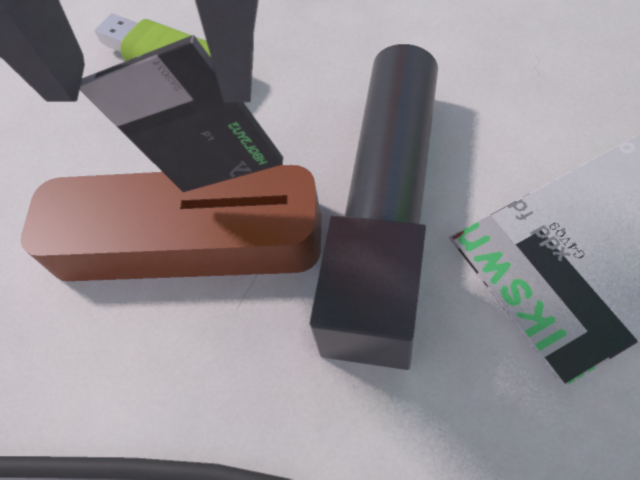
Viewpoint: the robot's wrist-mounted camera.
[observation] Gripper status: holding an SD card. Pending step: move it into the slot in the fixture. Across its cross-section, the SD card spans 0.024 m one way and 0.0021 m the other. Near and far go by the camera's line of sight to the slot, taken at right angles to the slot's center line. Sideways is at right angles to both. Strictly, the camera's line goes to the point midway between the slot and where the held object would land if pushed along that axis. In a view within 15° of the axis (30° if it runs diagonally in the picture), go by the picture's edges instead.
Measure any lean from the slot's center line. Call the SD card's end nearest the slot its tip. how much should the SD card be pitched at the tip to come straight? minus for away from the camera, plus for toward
-12.4°
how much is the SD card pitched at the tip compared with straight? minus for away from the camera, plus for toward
+12.4°
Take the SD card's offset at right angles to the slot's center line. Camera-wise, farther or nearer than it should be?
Nearer
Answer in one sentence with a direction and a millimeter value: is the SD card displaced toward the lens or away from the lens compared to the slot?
It is displaced 0.9 mm toward the lens.
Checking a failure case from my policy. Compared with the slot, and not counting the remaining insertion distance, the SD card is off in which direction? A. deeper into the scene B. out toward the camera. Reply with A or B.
B
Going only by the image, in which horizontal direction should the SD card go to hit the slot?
Leftward
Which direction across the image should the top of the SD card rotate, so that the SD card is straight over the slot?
Right
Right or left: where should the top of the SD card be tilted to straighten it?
right
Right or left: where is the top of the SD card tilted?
left
